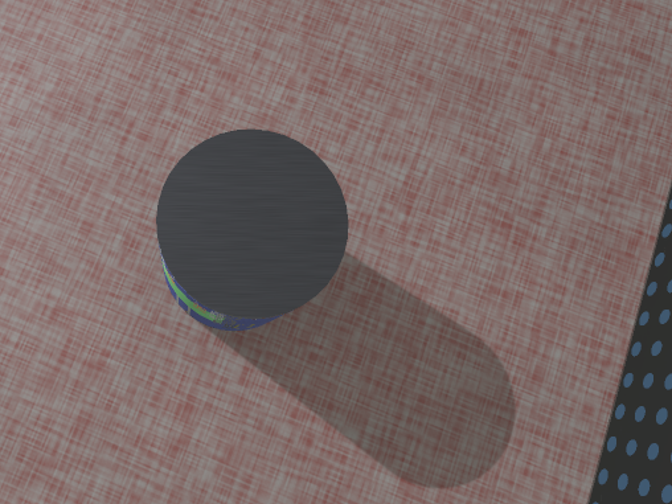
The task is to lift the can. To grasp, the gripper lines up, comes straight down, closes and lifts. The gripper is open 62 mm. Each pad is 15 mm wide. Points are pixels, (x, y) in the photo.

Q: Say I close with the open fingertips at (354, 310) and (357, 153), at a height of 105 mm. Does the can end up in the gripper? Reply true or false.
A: false
